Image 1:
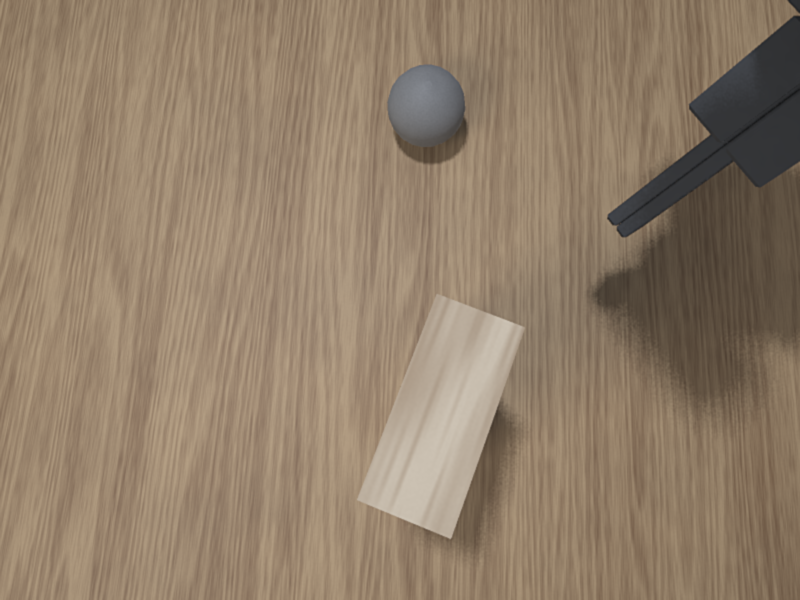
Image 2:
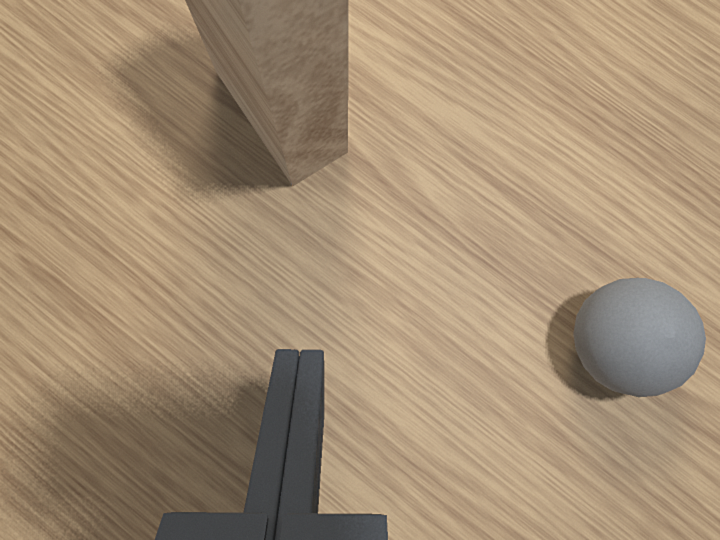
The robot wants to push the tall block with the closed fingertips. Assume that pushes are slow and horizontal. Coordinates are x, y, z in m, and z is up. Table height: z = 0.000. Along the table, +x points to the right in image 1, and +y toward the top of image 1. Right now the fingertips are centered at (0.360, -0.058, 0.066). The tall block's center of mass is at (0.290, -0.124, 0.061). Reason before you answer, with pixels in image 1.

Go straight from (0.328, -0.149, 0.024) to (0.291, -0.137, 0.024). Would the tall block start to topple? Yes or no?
Center of mass: (429, 411)
Path: (520, 476) to (426, 444)
The push is 0.024 m up, and the edge of the base is 0.013 m past the center of mass.
Tipping takes table friction over about 0.5, and most tables have less.
Answer: No
